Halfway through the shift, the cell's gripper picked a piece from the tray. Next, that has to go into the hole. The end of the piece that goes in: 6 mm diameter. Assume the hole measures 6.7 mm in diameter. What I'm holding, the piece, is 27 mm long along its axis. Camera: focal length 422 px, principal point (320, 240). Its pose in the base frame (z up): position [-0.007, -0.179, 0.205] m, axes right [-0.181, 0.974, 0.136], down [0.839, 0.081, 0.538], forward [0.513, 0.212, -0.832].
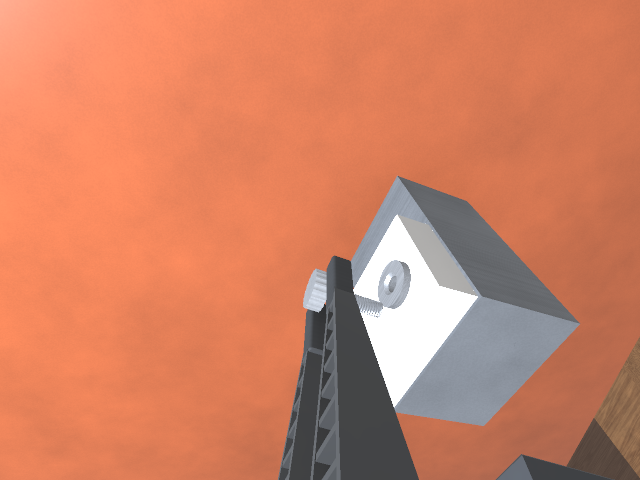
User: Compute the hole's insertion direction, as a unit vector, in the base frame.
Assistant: [0.22, 0.98, 0.00]
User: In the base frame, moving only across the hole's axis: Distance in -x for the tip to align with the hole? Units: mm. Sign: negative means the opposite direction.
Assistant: 3.1
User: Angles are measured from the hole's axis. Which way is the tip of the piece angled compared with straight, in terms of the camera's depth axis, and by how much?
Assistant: Toward the camera, 9°
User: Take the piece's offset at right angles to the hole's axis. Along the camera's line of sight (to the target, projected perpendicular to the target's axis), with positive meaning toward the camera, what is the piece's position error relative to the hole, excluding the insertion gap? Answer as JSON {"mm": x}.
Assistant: {"mm": 10.2}
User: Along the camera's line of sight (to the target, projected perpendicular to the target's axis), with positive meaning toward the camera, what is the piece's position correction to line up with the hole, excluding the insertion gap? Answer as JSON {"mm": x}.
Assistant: {"mm": -10.2}
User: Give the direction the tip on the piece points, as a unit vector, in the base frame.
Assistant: [0.18, 0.97, 0.16]
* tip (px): (379, 310)
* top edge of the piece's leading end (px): (382, 302)
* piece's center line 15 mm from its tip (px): (341, 297)
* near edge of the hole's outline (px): (394, 284)
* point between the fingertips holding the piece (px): (327, 288)
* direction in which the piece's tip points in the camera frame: [0.93, 0.32, 0.16]
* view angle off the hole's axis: 61°
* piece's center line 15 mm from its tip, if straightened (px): (342, 301)
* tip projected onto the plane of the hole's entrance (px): (397, 314)
